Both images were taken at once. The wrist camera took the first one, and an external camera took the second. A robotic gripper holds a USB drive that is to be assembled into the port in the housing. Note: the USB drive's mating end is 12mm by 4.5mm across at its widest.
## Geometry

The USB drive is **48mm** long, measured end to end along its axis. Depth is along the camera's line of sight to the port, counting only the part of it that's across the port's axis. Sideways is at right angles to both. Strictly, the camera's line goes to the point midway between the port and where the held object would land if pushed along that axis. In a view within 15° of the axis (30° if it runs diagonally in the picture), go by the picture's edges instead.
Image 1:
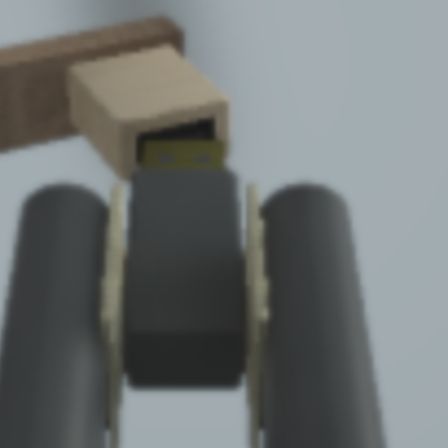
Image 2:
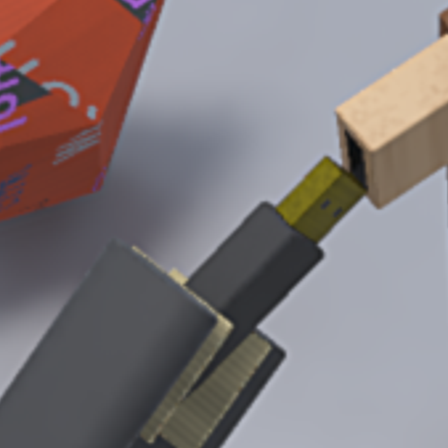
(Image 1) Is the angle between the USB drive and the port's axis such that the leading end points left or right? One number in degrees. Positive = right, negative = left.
20
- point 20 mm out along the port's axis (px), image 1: (235, 200)
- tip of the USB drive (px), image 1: (184, 153)
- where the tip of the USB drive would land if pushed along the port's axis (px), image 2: (360, 164)
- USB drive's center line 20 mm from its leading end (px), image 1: (184, 226)
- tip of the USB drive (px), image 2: (347, 173)
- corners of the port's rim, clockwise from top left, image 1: (134, 134), (215, 115), (216, 147), (136, 166)
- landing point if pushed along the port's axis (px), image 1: (177, 146)
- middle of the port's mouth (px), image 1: (176, 140)
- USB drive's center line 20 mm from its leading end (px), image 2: (261, 262)
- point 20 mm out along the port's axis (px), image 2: (256, 228)
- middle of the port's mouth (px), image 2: (356, 161)

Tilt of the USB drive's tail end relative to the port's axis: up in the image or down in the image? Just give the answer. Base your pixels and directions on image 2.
down

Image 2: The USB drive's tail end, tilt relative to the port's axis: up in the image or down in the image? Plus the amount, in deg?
12° down
